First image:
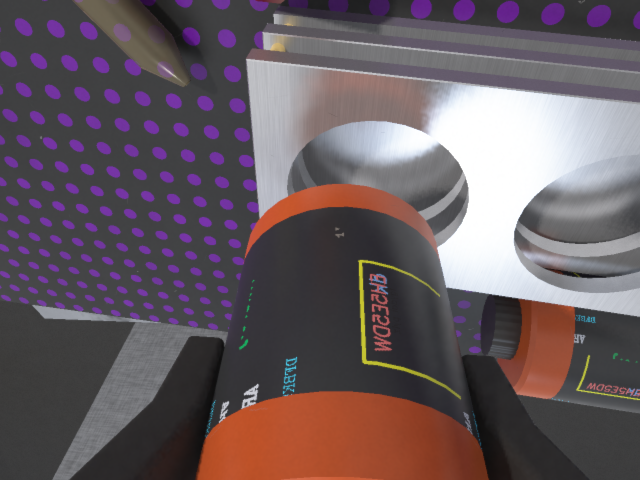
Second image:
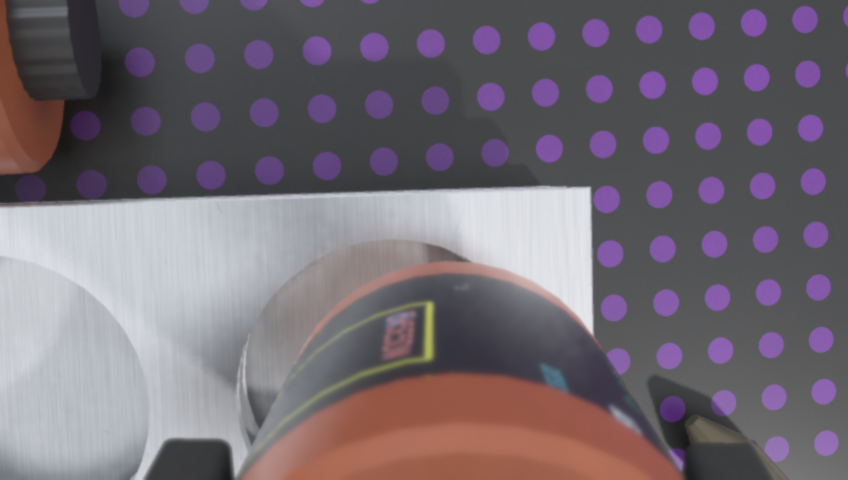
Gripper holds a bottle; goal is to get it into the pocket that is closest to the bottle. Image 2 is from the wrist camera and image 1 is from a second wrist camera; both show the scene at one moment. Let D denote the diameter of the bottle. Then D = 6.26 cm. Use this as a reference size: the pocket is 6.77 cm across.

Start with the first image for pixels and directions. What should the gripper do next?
Swing the bottle's rear end 8° left and 6° to the far side, pivoting on its leading end. Move the bottle 8 mm right. Then guide it straight in.
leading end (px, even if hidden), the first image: (341, 258)
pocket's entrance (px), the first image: (375, 200)
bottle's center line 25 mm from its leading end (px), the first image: (341, 315)
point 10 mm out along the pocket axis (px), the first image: (372, 218)
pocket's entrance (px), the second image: (392, 392)
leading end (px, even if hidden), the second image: (450, 422)
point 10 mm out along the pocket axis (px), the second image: (396, 403)
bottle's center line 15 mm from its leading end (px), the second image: (452, 452)
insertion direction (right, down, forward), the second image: [-0.12, -0.06, 0.99]
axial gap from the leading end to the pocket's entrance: 31 mm
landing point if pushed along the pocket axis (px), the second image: (429, 386)
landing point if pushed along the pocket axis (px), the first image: (353, 198)
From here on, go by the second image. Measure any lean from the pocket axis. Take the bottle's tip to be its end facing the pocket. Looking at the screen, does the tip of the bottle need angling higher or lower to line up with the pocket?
Lower
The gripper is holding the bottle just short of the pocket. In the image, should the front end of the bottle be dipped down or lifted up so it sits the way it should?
down
